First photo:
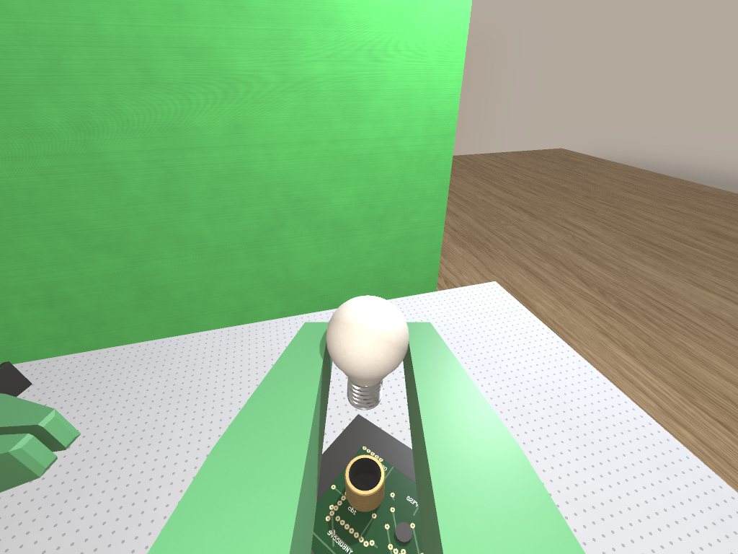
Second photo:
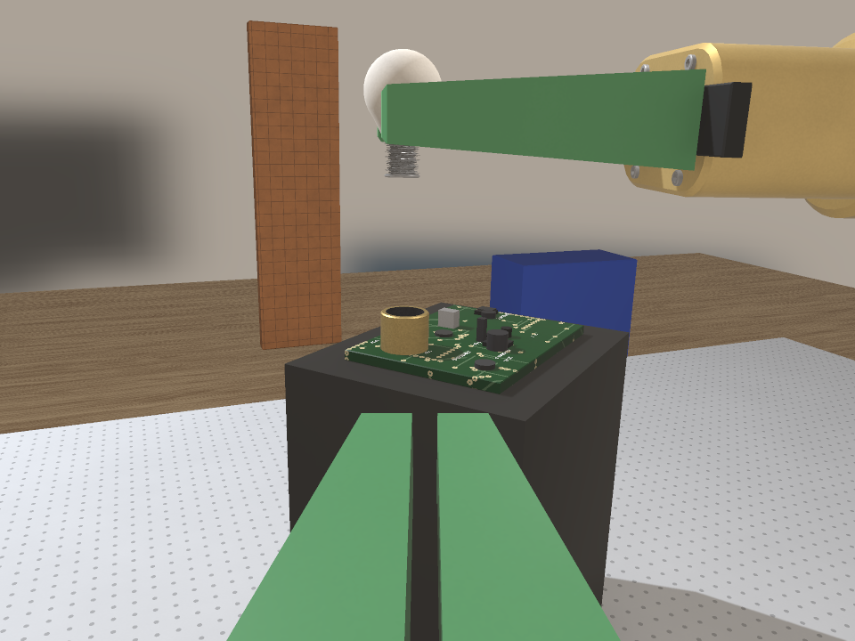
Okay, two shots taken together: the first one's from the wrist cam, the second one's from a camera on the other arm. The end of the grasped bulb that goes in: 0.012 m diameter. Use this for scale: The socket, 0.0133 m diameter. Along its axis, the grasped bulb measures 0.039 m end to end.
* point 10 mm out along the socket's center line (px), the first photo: (364,459)
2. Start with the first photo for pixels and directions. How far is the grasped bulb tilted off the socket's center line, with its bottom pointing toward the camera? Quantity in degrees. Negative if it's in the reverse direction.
0
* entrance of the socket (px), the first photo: (364,473)
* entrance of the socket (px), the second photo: (405,311)
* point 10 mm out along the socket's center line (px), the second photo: (405,282)
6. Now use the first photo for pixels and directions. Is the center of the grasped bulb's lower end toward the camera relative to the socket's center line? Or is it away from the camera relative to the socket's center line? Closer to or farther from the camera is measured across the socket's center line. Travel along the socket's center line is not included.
away
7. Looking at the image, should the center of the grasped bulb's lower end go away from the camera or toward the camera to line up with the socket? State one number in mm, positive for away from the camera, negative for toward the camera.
-2
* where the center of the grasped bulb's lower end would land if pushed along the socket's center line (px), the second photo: (400,311)
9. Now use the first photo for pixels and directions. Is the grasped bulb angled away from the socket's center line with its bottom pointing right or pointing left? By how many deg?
left, 3°
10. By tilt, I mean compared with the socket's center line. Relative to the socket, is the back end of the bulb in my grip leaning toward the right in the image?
Yes
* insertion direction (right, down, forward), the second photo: [-0.02, 0.96, 0.26]
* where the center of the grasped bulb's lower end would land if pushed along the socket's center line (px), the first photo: (365,469)
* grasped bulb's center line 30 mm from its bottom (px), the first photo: (368,328)
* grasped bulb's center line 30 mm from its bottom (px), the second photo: (403,80)
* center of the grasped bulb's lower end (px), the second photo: (402,177)
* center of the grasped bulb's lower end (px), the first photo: (364,396)
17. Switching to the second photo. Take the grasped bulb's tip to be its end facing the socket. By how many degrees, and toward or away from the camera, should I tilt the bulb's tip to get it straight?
3 degrees, away from the camera.
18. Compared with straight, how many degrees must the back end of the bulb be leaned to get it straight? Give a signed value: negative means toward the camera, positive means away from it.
-3°
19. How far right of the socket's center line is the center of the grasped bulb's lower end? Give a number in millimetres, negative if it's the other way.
-2
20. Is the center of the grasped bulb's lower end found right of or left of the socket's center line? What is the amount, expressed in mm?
left, 2 mm
